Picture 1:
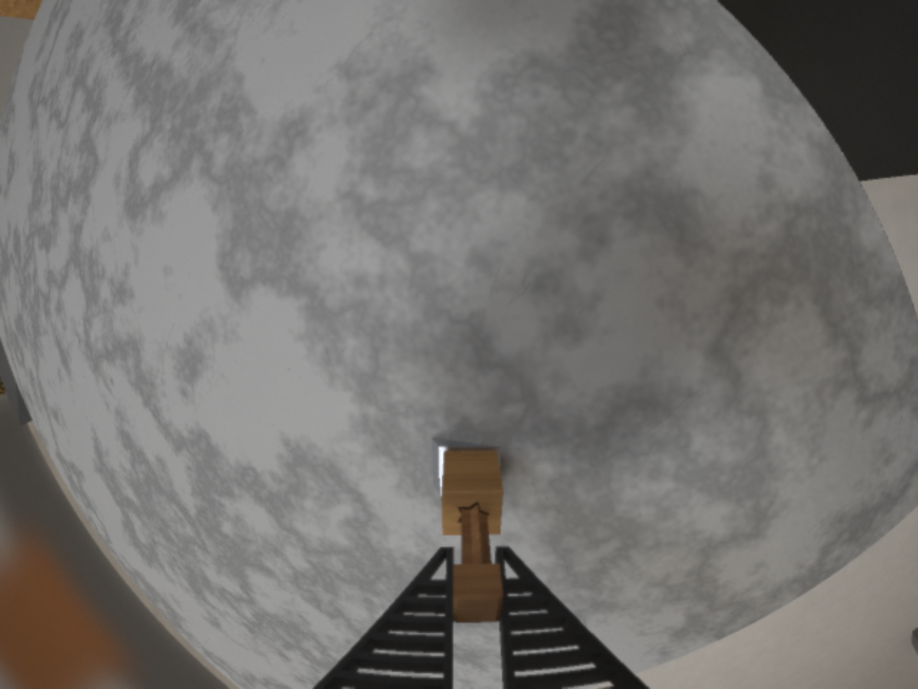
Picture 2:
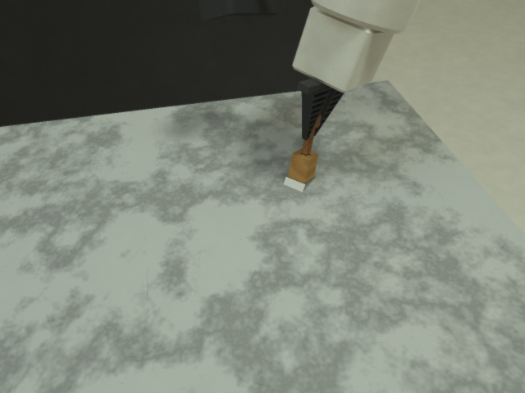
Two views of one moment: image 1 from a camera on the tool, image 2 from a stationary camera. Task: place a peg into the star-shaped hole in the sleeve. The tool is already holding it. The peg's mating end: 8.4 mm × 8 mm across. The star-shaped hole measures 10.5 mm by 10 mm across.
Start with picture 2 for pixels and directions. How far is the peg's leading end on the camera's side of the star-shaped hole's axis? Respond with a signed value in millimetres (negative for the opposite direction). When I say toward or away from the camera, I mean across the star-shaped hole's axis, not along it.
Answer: 0
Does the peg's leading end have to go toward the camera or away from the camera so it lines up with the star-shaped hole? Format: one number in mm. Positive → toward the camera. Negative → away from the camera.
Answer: 0
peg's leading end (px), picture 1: (472, 514)
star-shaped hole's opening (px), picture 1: (471, 514)
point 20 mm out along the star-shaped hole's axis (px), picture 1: (473, 560)
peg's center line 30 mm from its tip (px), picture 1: (476, 588)
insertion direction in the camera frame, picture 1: [0.00, -0.30, 0.95]
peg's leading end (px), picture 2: (305, 153)
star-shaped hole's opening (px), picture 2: (305, 153)
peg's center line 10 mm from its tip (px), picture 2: (307, 143)
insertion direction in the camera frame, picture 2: [-0.10, 0.86, 0.51]
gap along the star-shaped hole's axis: 0 mm
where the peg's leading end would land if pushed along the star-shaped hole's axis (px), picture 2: (305, 153)
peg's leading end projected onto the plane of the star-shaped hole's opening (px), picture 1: (472, 514)
